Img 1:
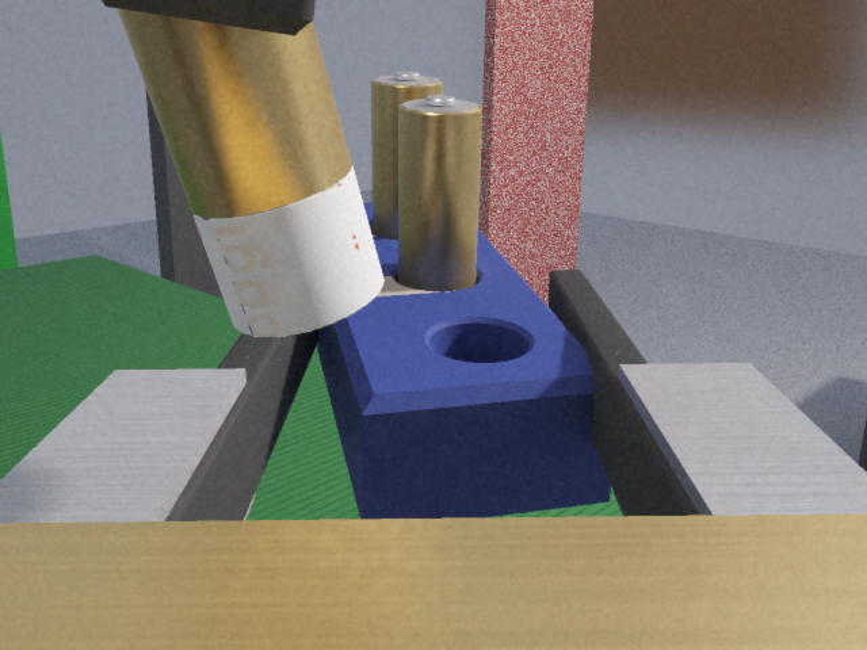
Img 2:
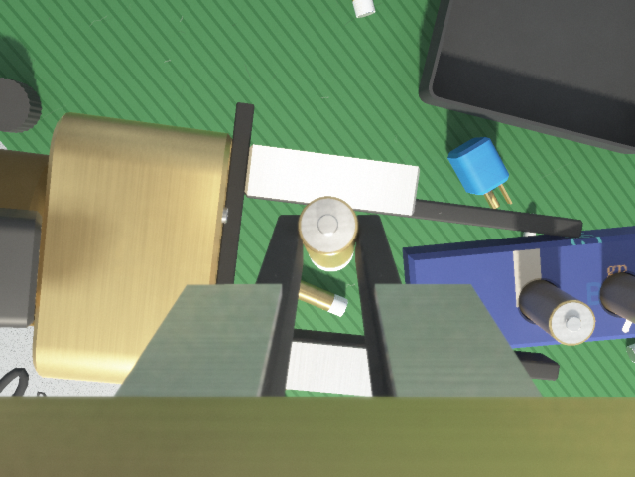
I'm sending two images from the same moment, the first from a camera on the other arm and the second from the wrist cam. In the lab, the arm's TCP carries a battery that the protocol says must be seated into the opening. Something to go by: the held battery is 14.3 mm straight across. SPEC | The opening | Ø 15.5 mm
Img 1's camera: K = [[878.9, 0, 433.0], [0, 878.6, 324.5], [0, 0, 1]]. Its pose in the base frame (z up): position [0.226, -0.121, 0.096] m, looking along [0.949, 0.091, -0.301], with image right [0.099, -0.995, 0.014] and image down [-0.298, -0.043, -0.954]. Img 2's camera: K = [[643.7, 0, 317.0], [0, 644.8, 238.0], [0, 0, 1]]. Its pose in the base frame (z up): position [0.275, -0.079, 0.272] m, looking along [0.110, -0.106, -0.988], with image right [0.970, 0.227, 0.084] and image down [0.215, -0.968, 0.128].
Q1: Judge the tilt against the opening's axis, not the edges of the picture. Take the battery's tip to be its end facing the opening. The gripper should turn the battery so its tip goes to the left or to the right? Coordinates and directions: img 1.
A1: So the tip goes to the left.
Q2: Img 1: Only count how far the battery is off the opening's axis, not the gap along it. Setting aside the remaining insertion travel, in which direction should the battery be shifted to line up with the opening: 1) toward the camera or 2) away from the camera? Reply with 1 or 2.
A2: 2
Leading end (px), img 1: (309, 301)
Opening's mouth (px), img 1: (479, 338)
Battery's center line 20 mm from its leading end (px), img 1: (240, 85)
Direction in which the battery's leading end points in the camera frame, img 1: [0.22, 0.87, 0.43]
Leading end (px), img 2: (331, 248)
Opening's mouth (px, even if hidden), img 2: (459, 309)
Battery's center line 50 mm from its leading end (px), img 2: (327, 225)
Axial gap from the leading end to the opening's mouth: 25.8 mm
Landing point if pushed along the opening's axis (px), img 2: (331, 238)
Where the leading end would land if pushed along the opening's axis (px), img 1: (319, 531)
